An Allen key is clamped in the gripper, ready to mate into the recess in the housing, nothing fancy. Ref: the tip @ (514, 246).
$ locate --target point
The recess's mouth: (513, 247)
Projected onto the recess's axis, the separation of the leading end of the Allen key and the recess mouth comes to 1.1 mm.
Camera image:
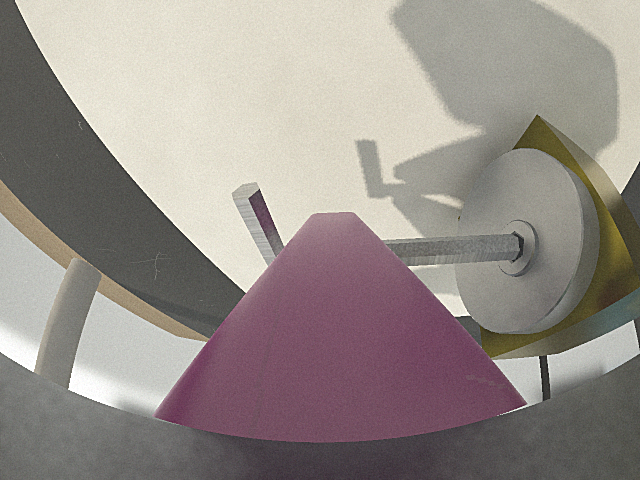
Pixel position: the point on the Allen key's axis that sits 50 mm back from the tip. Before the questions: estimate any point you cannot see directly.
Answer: (311, 257)
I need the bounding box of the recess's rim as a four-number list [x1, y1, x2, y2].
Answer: [504, 233, 522, 260]
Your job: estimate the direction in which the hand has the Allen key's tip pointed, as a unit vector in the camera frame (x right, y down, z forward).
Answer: [0.98, -0.05, -0.20]
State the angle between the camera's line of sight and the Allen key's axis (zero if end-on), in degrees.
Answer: 60°
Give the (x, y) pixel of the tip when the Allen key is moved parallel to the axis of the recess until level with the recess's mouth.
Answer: (517, 247)
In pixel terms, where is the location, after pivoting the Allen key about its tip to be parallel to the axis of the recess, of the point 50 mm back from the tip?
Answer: (307, 198)
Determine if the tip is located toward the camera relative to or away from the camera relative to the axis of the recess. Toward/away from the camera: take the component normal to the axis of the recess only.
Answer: toward
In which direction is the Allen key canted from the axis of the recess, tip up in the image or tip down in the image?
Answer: up
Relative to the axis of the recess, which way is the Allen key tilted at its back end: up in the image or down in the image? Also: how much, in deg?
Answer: down, 15°
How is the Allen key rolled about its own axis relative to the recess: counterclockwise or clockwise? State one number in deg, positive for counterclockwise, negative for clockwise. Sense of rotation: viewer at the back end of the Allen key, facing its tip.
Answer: 8
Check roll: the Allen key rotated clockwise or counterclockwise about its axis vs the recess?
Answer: counterclockwise
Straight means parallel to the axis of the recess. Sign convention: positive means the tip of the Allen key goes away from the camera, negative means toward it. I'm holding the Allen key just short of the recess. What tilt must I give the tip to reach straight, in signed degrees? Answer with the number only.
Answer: 15
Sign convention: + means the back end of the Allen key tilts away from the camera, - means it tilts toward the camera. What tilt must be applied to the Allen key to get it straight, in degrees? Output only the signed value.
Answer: -15
